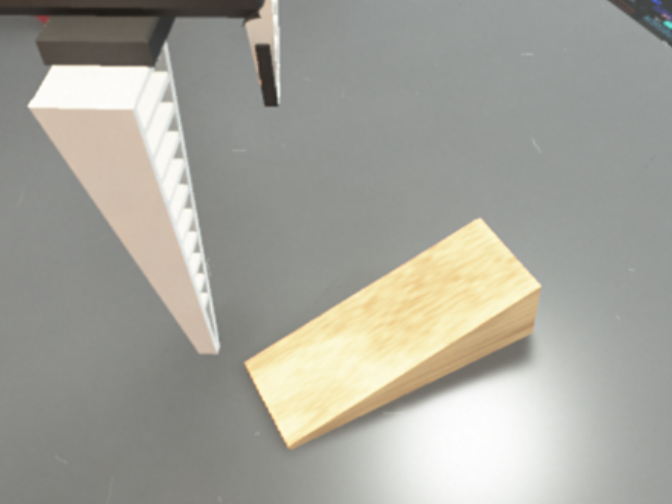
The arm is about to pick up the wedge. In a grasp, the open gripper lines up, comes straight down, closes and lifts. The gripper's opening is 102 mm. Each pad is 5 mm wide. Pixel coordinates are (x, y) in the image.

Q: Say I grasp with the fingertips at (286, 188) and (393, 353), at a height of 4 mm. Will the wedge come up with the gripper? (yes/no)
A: no
